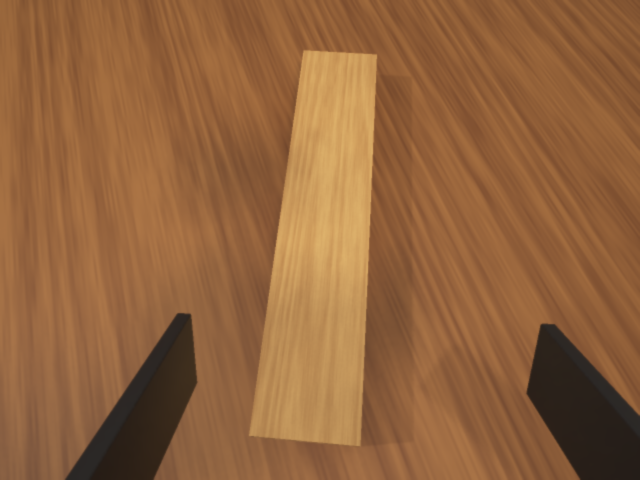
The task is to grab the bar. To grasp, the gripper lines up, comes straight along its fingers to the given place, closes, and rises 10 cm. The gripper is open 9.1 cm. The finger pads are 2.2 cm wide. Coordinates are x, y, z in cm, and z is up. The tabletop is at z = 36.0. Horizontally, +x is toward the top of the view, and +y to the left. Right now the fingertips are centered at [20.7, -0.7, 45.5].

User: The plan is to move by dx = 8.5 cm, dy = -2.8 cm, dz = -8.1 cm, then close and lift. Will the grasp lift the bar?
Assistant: No.

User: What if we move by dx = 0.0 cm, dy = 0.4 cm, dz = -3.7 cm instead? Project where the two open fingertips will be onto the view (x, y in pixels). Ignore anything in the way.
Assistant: [211, 370] and [474, 378]

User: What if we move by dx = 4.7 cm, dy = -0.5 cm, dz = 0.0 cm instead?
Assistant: [228, 200] and [516, 207]

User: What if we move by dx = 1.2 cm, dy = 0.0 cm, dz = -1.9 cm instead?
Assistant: [215, 322] and [498, 331]

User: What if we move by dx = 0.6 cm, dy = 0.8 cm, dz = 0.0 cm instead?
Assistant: [168, 326] and [496, 336]

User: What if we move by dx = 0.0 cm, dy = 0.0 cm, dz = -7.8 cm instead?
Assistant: [242, 386] and [454, 392]

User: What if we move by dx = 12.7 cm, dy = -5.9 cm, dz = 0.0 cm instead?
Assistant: [384, 24] and [616, 28]

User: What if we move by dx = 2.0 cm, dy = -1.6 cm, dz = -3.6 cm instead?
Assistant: [272, 315] and [523, 322]

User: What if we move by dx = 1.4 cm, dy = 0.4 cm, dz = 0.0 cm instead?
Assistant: [186, 299] and [506, 308]
